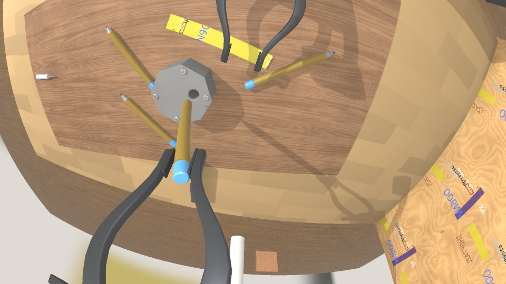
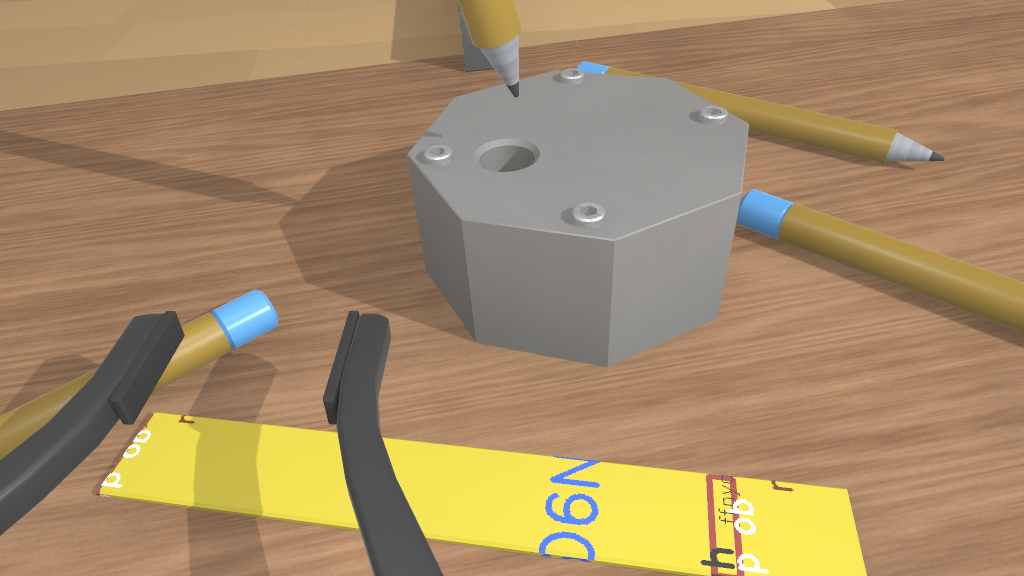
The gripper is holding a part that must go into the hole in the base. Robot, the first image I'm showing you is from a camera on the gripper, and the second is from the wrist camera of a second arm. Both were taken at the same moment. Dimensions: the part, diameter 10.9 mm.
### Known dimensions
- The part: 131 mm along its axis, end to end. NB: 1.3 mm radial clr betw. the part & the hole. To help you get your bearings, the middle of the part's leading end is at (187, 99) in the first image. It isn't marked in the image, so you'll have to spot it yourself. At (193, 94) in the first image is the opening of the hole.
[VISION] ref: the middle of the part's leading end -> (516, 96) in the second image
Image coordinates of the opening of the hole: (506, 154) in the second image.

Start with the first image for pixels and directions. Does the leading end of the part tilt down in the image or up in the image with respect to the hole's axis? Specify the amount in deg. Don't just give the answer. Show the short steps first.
Leading end at (187, 99)
50 mm back along its center line: (185, 118)
If it were straight, that would be at (173, 121)
The difference has a component of 1.4 px up in the image
At about 0.91 px/mm, that's 1.4 / 0.91 = 1.5 mm
Its back end leans asin(1.5 / 50) = 2° that way, so its leading end points down in the image
Final answer: Down, 2°

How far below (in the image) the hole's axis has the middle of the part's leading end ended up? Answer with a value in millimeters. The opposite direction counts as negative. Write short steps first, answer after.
Leading end at (187, 99), hole at (193, 94)
Gap along the axis ≈ 14.8 mm
Pushed straight in, it lands at (191, 94)
Its miss has a component of 0.8 px up in the image
Scale that way ≈ 0.74 px/mm
Offset = 0.8 / 0.74 = 1.1 mm
Final answer: -1.1

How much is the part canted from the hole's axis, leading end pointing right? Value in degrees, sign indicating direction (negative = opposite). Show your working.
Leading end at (187, 99)
50 mm back along its center line: (185, 118)
If it were straight, that would be at (173, 121)
The difference has a component of 11.7 px right
At about 0.95 px/mm, that's 11.7 / 0.95 = 12.3 mm
Its back end leans asin(12.3 / 50) = 14° that way, so its leading end points left
Final answer: -14

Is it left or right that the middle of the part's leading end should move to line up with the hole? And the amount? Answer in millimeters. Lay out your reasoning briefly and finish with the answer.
Leading end at (187, 99), hole at (193, 94)
Gap along the axis ≈ 14.8 mm
Pushed straight in, it lands at (191, 94)
Its miss has a component of 2.2 px left
Scale that way ≈ 0.76 px/mm
Offset = 2.2 / 0.76 = 2.9 mm
Final answer: Right, 2.9 mm
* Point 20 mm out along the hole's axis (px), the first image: (189, 101)
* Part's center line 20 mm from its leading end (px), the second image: (489, 11)
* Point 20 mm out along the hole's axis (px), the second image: (501, 73)
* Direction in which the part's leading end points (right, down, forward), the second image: [0.28, 0.66, 0.70]
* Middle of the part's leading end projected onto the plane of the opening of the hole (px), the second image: (519, 154)

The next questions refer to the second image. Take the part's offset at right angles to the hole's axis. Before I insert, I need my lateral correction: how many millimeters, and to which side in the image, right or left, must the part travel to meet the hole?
3.1 mm, left
